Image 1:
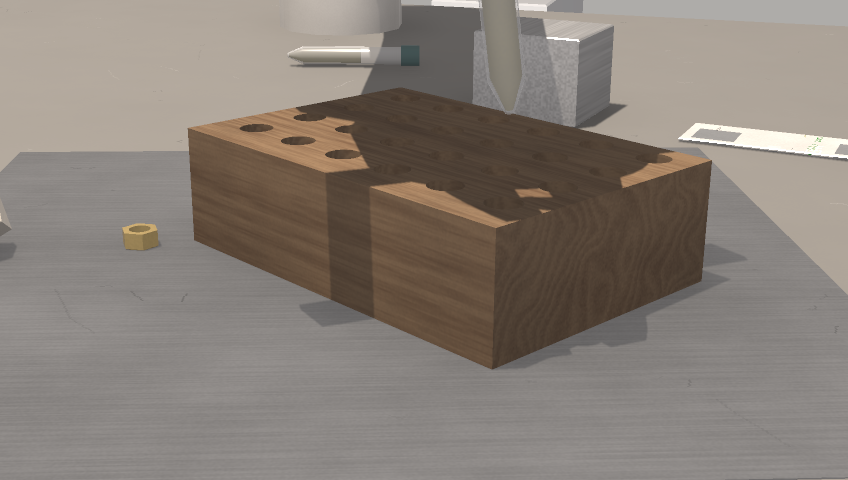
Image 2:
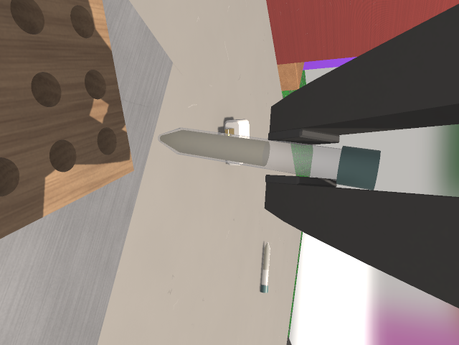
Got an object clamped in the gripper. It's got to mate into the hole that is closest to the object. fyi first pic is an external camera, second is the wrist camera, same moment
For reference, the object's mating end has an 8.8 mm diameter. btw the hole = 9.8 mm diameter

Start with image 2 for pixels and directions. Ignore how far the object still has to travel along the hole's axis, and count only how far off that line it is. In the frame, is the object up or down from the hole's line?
It's up from the line in the frame.
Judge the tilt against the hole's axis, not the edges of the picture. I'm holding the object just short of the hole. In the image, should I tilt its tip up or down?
Down
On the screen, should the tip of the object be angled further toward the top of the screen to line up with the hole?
No
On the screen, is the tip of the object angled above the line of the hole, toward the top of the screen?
Yes
